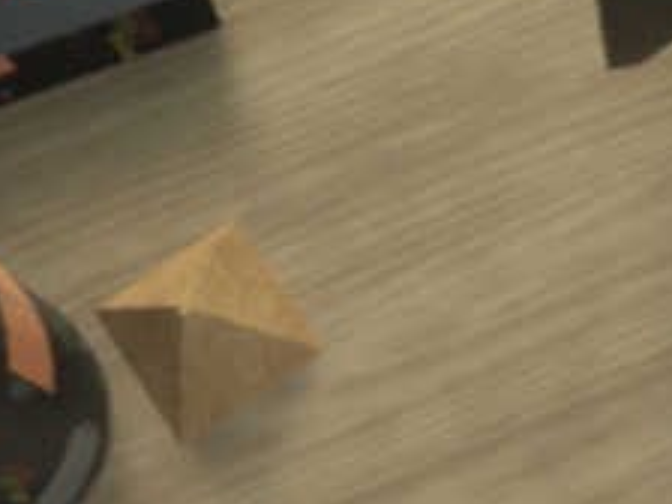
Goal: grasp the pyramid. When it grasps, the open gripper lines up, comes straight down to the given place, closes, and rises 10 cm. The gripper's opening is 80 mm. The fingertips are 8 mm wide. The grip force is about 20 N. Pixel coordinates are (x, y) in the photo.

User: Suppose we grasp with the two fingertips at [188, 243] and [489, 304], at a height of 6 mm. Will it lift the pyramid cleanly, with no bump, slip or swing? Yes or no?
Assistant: No
